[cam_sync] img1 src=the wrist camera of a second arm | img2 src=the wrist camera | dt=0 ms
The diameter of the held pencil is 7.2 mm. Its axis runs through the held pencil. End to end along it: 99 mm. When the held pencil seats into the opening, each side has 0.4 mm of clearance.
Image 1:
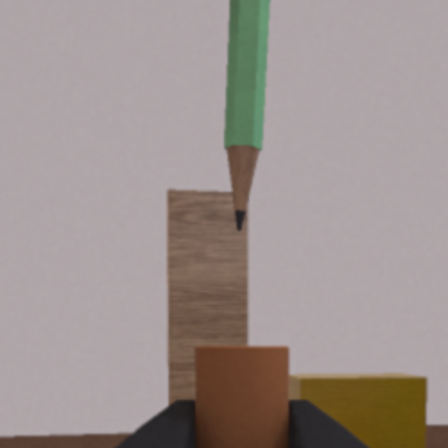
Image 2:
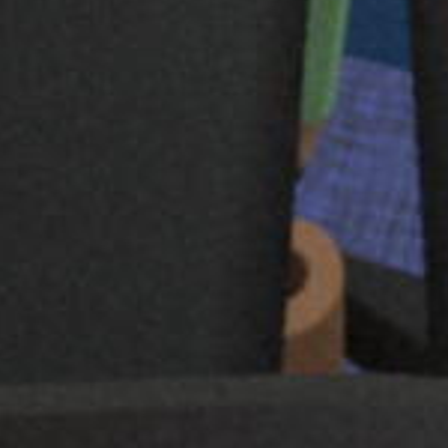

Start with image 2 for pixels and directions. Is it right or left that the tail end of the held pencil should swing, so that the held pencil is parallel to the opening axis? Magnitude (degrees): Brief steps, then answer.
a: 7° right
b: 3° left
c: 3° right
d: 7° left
Leading end at (298, 180)
20 mm back along its center line: (312, 73)
If it were straight, that would be at (295, 72)
The difference has a component of 16.6 px right
At about 7.23 px/mm, that's 16.6 / 7.23 = 2.3 mm
Its tail end leans asin(2.3 / 20) = 7° that way, so its leading end points left
So: d
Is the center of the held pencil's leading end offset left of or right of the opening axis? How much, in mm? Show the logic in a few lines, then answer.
Leading end at (298, 180), opening at (282, 272)
Gap along the axis ≈ 21.7 mm
Pushed straight in, it lands at (300, 285)
Its miss has a component of 17.8 px right
Scale that way ≈ 6.5 px/mm
Offset = 17.8 / 6.5 = 2.7 mm
So: 2.7 mm right
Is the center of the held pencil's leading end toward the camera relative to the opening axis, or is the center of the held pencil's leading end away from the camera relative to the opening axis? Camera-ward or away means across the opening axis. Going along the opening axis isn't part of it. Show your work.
Image 2: leading end at (298, 180), opening at (282, 272)
Image 1: leading end at (239, 230), opening at (241, 345)
Let g be the gap along the axis, d the offset away from image 2's camera, and s the offset to the right in image 2
s ≈ 2.7 mm
In image 2 it looks 10.8 mm out along the axis: 0.58 g + 0.81 d - 0.01 s = 10.8
In image 1 it looks 21.7 mm out along the axis: 1.0 g = 21.7
Solving: g = 21.7 mm, d = -2.2 mm
So: Toward
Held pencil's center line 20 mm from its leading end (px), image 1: (244, 118)
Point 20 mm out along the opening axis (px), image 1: (241, 243)
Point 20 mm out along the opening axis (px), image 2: (279, 176)
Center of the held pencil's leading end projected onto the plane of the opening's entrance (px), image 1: (239, 345)
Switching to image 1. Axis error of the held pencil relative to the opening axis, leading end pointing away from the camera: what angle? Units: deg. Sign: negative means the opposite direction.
6
